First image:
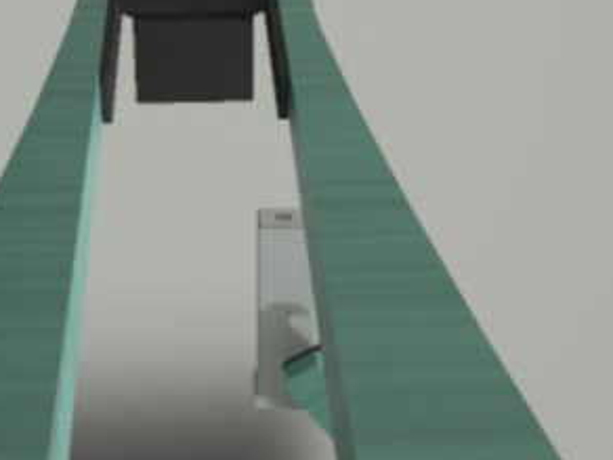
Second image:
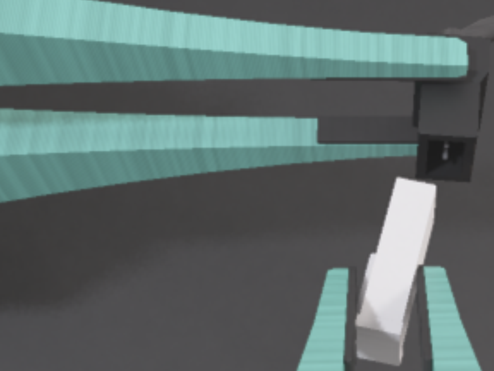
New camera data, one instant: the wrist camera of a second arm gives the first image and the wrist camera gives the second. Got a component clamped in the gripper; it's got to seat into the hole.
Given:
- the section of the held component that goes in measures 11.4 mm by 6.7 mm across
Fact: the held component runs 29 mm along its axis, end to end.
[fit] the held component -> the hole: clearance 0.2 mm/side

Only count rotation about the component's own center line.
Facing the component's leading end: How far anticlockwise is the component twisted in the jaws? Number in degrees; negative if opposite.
0

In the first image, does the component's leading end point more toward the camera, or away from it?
Toward

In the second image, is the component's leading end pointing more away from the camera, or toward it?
Away
